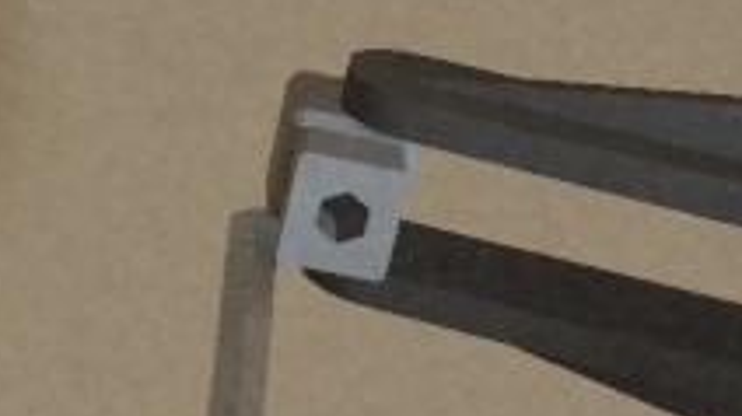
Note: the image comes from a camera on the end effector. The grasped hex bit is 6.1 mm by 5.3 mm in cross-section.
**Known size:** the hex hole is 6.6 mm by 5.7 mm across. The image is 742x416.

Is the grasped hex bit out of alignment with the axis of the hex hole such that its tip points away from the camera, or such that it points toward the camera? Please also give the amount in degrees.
Toward, 13 degrees
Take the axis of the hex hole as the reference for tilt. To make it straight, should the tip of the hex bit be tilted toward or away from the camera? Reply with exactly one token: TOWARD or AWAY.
AWAY
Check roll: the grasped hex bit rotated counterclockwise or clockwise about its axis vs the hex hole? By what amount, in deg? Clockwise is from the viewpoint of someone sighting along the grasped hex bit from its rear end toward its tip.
Counterclockwise, 1 degree
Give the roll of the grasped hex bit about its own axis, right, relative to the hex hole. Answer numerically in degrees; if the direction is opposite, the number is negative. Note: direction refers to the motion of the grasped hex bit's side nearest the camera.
-1
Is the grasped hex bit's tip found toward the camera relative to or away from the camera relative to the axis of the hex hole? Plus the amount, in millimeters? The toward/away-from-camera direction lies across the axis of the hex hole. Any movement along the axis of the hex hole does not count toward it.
Toward, 1.7 mm
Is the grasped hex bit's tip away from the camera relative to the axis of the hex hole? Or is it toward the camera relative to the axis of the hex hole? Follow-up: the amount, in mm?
Toward, 1.7 mm
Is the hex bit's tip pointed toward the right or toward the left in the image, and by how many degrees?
Toward the right, 2°
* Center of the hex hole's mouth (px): (342, 218)
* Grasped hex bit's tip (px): (253, 226)
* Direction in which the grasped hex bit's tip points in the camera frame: [0.04, -0.72, 0.70]
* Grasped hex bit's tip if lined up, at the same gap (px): (344, 240)
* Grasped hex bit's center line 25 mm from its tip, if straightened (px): (248, 331)
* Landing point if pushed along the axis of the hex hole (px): (254, 204)
